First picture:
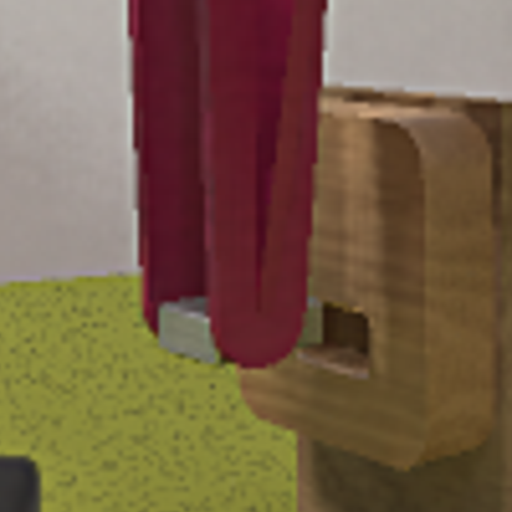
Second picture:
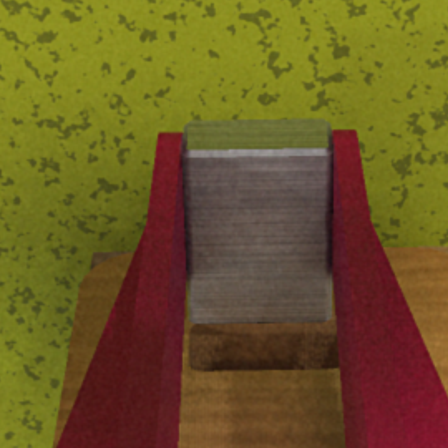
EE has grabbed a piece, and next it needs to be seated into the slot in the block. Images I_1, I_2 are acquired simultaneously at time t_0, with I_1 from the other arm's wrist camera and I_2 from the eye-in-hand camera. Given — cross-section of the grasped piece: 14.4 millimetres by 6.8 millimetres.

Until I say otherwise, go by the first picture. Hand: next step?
Shift the piece 4.4 mm toward the bottom of the picture and 2.1 mm further from the camera. Then guide it straight in.
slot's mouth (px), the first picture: [330, 336]
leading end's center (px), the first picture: [293, 313]
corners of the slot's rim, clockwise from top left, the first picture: [295, 298], [366, 315], [367, 375], [296, 354]
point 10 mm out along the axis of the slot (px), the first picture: [280, 346]
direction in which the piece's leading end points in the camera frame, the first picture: [0.79, -0.05, 0.61]
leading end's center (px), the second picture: [259, 306]
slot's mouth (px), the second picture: [266, 338]
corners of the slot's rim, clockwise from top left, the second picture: [189, 314], [341, 312], [346, 364], [187, 366]
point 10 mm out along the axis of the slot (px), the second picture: [265, 260]
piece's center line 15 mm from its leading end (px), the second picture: [258, 179]
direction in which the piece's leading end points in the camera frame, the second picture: [0.01, 0.90, 0.44]
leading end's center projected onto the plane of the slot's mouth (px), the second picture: [260, 367]
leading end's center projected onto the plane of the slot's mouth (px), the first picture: [332, 305]
